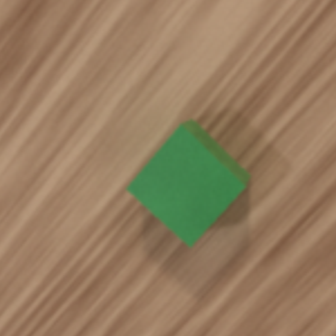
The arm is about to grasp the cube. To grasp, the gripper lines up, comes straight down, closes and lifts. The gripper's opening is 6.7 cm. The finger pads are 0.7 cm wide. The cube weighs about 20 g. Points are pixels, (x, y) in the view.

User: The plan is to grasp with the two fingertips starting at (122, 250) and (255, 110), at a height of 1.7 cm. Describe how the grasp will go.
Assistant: It's held firmly, and lifts cleanly.
